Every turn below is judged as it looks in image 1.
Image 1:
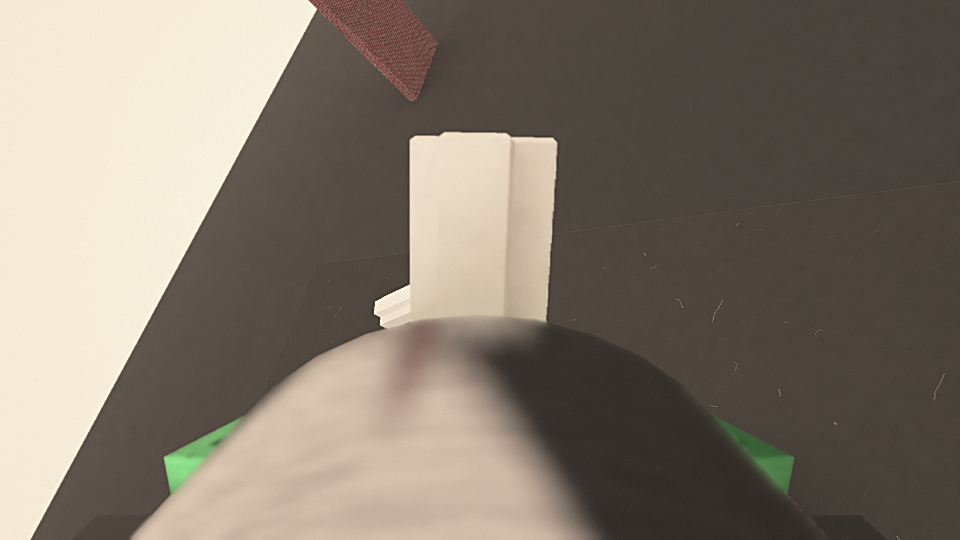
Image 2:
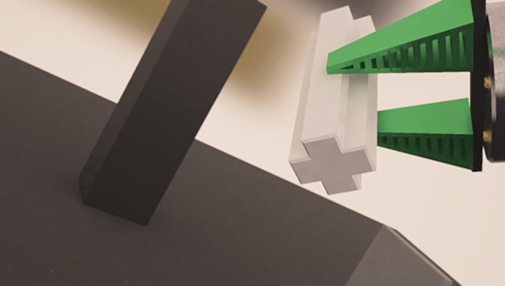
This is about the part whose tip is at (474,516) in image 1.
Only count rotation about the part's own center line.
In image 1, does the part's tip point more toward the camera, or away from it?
Away
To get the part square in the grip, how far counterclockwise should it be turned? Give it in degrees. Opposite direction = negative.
10
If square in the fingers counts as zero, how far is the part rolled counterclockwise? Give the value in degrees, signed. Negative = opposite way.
-10
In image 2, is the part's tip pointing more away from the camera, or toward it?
Toward
